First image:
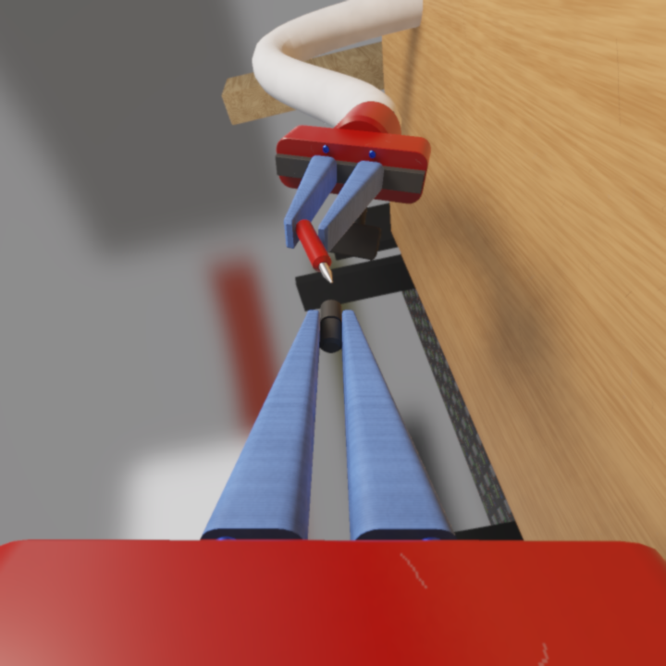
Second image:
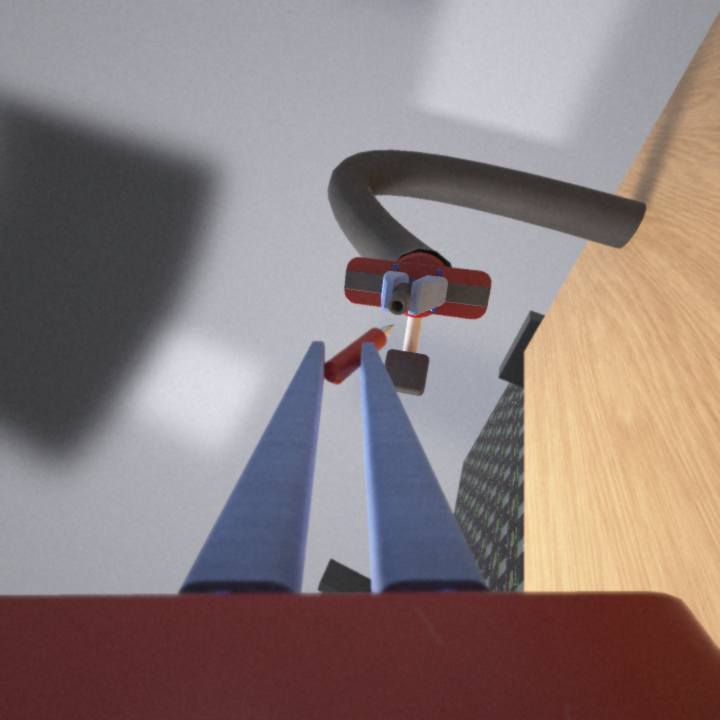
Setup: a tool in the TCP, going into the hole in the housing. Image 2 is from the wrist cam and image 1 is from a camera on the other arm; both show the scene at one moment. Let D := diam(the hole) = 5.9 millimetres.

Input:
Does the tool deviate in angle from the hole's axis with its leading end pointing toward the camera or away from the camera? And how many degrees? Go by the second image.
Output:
toward, 7°
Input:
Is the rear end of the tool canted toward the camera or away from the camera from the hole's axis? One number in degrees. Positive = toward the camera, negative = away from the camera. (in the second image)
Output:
-7
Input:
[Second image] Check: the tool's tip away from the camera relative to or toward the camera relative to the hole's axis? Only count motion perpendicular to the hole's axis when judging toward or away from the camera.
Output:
away
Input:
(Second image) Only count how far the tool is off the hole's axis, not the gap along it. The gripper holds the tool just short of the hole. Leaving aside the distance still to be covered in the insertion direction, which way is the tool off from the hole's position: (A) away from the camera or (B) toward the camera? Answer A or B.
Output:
A
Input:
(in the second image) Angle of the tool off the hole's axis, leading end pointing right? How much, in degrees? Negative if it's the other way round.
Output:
18
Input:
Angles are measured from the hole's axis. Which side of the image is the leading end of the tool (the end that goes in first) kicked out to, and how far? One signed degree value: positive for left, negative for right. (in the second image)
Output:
-18°
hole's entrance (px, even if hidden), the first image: [331, 307]
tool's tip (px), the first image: [331, 282]
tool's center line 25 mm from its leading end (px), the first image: [316, 252]
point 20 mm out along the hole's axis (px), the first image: [331, 280]
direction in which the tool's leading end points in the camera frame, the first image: [0.33, 0.71, -0.62]
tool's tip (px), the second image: [393, 325]
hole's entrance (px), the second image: [397, 306]
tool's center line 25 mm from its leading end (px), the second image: [365, 347]
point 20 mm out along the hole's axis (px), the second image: [390, 322]
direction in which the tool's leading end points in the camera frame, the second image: [0.54, -0.43, 0.72]
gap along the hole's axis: 12 mm
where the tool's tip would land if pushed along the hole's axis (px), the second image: [396, 315]
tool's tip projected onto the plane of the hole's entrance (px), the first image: [331, 299]
